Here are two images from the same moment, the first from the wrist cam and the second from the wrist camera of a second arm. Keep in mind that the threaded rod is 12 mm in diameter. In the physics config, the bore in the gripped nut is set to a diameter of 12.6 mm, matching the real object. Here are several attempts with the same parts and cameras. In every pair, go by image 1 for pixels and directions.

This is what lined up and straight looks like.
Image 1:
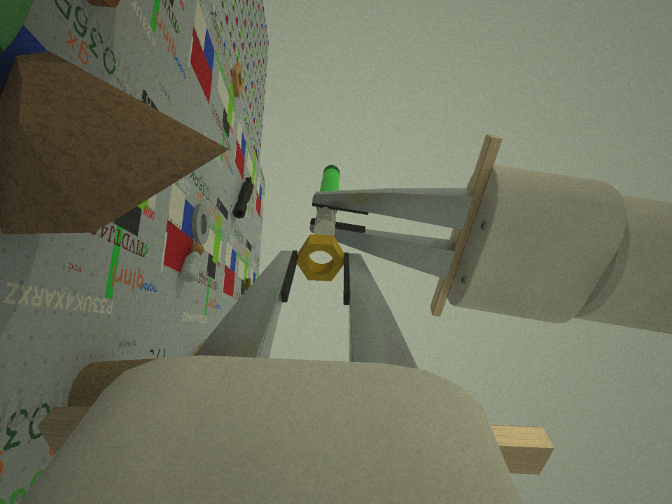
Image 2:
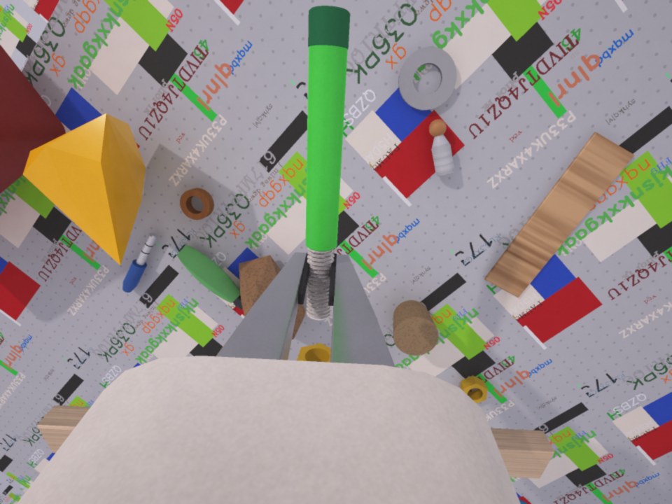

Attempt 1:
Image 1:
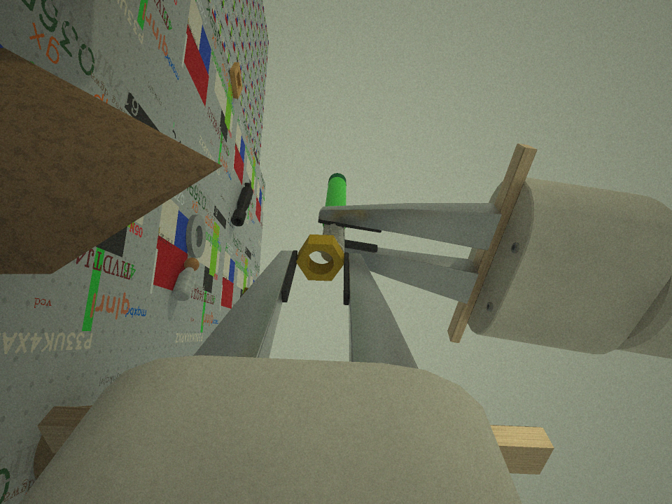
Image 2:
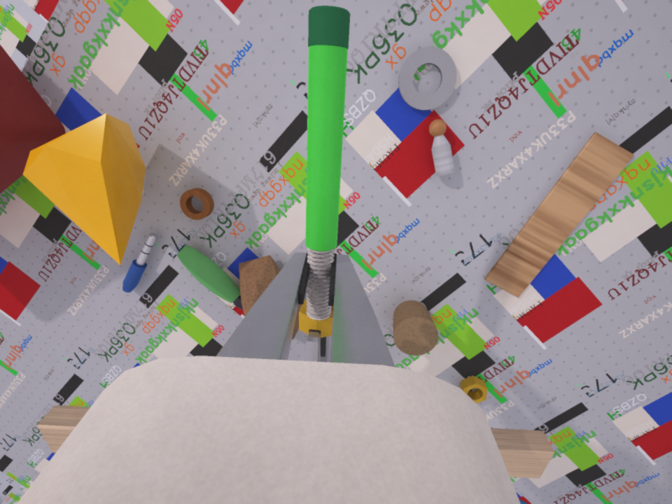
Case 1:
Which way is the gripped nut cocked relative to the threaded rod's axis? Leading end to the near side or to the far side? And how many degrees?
0.0°
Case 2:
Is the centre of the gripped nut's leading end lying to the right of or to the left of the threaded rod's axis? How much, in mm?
Left, 5.4 mm
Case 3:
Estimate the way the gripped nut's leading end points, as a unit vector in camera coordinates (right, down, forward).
[0.02, -0.48, 0.88]

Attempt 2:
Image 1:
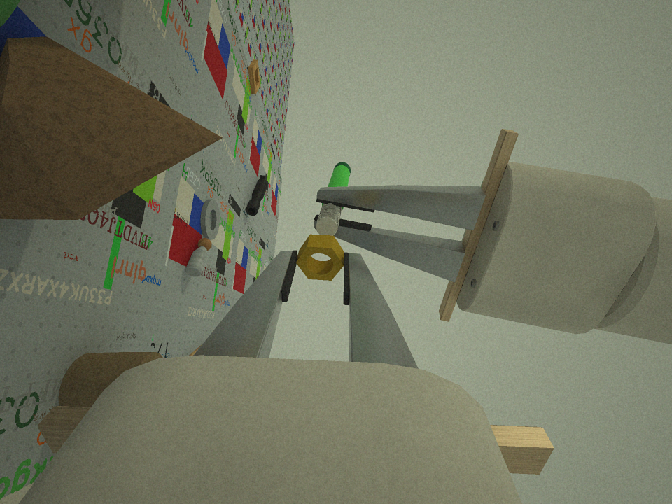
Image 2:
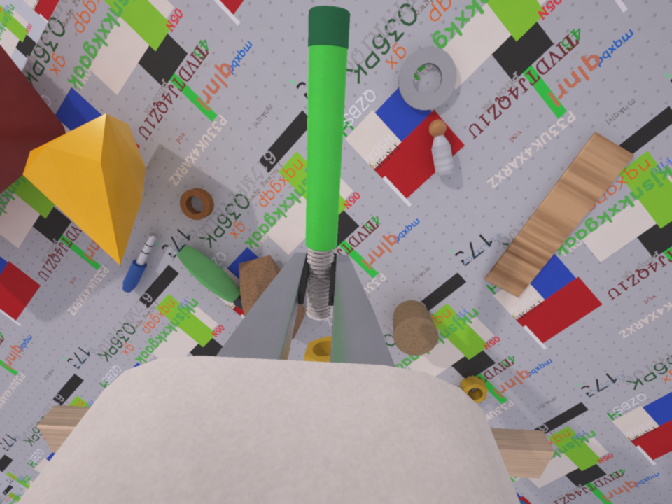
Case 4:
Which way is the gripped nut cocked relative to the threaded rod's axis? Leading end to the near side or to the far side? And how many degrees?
Near side, 8.7°
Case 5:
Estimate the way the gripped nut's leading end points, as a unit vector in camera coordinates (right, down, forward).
[0.07, -0.61, 0.79]
